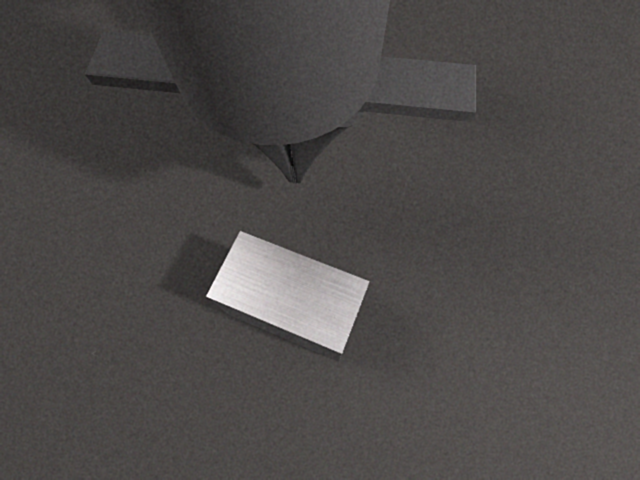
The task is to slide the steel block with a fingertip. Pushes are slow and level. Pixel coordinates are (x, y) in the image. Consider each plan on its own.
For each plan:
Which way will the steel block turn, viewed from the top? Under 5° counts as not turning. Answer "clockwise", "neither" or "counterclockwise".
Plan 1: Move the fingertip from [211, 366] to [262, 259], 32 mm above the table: clockwise
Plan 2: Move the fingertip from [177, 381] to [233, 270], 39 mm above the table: clockwise
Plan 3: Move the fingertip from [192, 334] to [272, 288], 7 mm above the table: clockwise
